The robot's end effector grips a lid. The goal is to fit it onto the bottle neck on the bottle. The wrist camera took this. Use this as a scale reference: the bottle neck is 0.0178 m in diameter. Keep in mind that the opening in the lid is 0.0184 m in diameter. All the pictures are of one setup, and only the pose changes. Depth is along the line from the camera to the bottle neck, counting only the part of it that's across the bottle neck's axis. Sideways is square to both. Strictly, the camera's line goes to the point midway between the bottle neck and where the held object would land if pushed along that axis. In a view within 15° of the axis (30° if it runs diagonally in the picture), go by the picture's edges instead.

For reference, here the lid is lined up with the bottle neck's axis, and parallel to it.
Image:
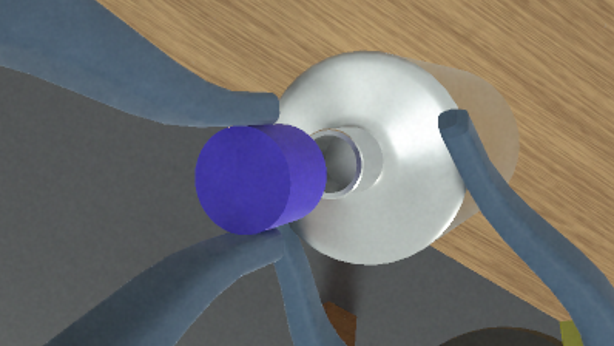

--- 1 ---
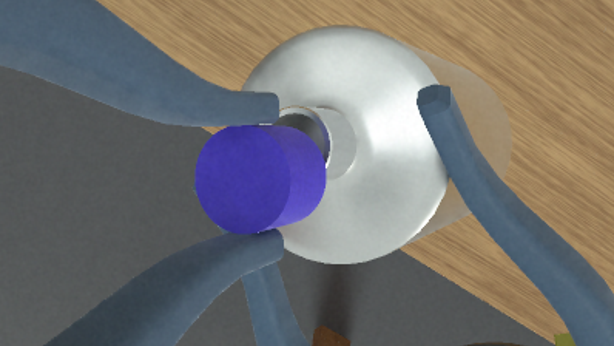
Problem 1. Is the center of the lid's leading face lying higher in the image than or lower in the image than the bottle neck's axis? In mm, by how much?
Lower, 6.2 mm

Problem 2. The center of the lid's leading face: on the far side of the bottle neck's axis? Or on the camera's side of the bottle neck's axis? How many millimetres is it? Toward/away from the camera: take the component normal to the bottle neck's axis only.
Far side, 1.2 mm
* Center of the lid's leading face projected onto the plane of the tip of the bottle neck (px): (291, 174)
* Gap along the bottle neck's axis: 5.1 mm

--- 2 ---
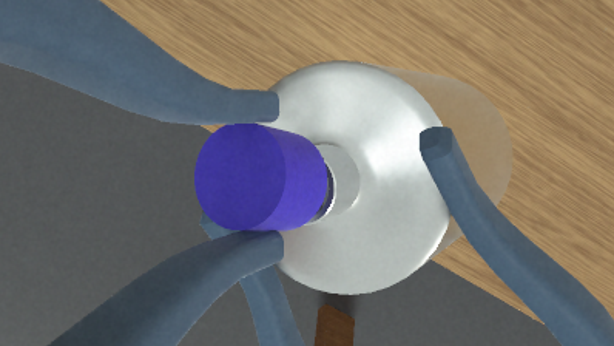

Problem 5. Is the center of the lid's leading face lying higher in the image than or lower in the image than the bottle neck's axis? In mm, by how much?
Higher, 2.0 mm

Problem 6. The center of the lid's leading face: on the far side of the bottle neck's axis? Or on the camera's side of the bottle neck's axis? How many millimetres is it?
Camera's side, 0.6 mm
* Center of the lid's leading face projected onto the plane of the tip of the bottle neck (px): (299, 177)
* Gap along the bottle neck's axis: 8.3 mm

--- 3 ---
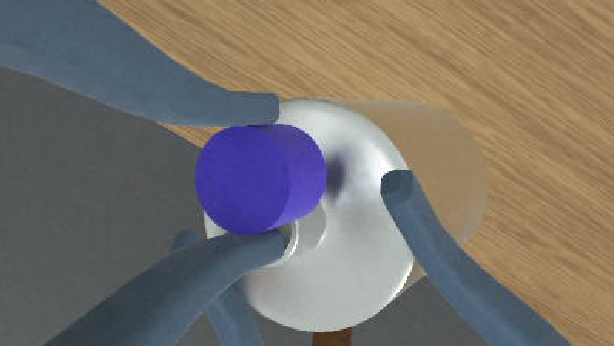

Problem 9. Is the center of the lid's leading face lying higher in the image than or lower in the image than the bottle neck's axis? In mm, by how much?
Higher, 10.8 mm

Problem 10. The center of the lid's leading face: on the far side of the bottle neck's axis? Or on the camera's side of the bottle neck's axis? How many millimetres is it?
Camera's side, 9.6 mm
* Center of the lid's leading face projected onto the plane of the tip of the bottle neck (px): (286, 171)
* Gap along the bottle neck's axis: 2.9 mm

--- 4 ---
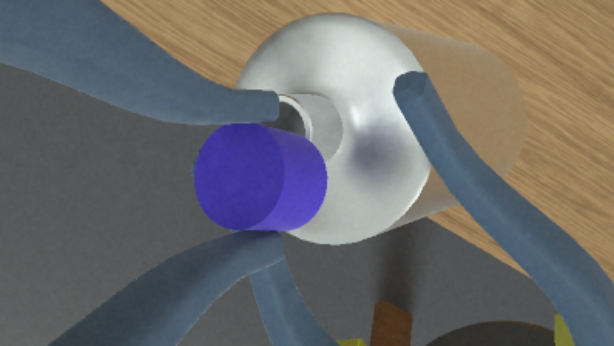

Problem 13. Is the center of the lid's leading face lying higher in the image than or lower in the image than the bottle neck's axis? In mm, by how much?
Lower, 11.0 mm

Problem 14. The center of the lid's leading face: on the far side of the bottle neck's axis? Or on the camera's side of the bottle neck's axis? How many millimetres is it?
Camera's side, 5.7 mm
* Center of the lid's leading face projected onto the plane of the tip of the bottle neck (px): (304, 178)
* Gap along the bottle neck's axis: 9.1 mm

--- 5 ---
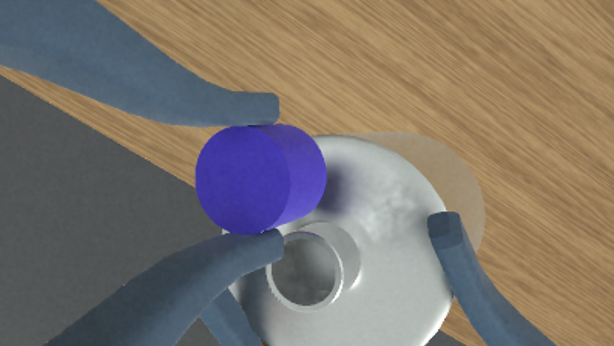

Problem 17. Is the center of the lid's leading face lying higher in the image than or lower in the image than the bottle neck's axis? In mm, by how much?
Higher, 21.5 mm
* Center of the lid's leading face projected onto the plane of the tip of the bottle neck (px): (282, 172)
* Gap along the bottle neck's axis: 1.3 mm

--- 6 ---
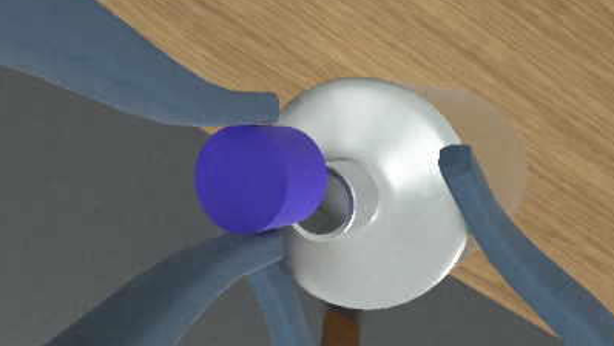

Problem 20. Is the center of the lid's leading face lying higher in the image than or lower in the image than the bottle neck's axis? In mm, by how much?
Higher, 7.7 mm

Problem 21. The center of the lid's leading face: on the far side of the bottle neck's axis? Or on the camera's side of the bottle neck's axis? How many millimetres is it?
Far side, 1.7 mm
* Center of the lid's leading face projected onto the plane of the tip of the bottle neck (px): (304, 171)
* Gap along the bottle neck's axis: 11.3 mm

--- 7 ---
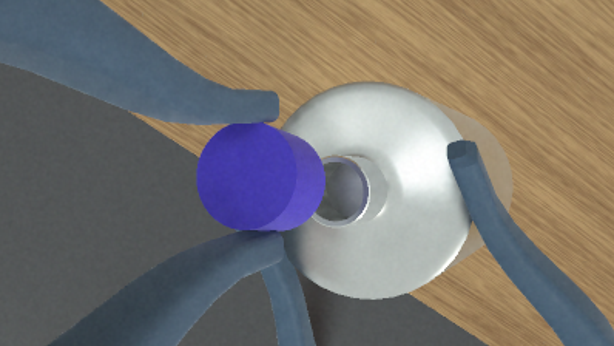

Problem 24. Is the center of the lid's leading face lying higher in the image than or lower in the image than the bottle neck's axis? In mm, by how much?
Higher, 2.9 mm

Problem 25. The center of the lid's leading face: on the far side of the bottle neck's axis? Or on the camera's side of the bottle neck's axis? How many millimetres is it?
Far side, 4.0 mm
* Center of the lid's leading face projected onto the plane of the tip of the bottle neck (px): (318, 180)
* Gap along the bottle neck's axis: 24.5 mm
